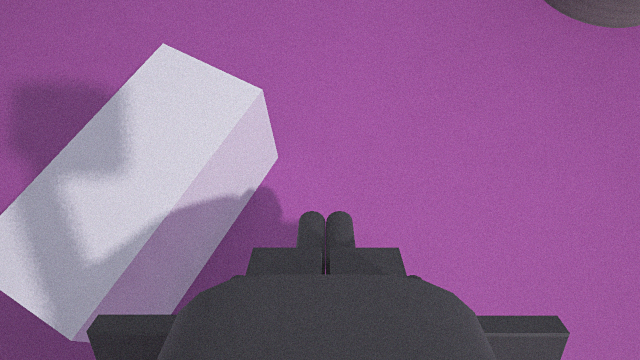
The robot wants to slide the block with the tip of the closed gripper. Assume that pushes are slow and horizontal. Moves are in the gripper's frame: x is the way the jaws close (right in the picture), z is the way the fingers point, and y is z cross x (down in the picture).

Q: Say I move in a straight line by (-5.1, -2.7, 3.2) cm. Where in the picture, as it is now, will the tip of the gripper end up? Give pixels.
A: (193, 125)

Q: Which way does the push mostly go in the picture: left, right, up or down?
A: left

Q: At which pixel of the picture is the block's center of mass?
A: (155, 196)

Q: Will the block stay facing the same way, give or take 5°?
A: No

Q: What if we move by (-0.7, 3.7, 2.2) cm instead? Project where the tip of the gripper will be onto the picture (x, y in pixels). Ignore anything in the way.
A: (310, 274)
